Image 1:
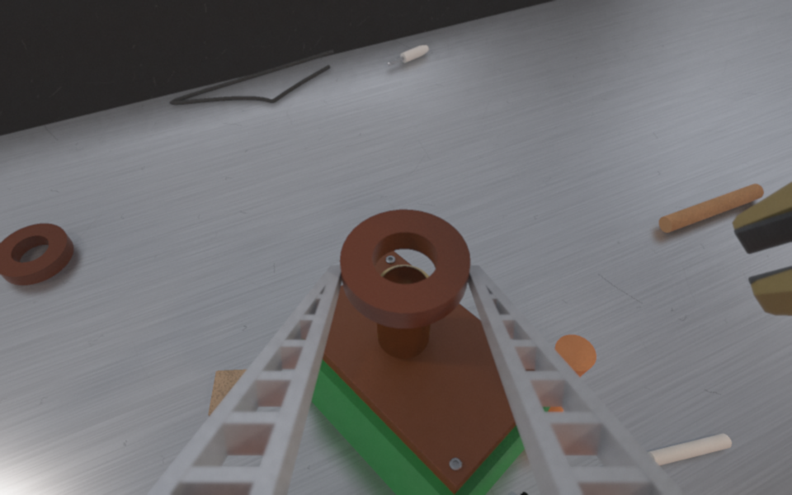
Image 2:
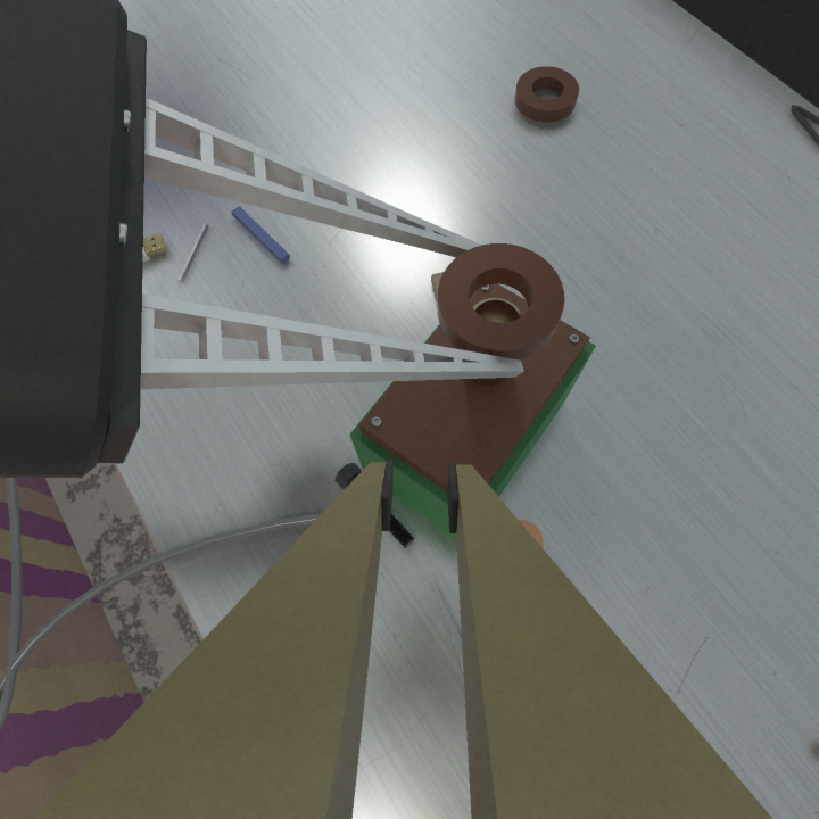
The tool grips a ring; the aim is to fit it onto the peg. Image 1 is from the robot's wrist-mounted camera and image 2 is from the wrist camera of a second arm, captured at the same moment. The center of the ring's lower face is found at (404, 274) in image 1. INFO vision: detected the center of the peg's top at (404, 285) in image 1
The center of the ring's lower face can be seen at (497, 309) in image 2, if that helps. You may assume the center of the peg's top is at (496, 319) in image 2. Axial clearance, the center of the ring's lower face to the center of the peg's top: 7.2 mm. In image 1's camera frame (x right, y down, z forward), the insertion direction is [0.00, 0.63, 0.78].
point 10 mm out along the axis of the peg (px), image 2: (499, 305)
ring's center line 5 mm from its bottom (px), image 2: (499, 302)
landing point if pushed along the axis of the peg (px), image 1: (404, 285)
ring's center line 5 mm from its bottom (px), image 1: (404, 265)

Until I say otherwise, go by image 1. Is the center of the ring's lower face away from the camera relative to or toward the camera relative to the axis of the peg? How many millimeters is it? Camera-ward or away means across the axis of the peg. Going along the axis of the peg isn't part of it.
toward, 0.2 mm

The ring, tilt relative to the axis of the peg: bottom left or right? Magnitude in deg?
0.0°
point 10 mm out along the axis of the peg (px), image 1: (404, 268)
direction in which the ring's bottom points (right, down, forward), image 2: [0.03, 0.38, 0.93]
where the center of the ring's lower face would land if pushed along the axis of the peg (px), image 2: (495, 319)
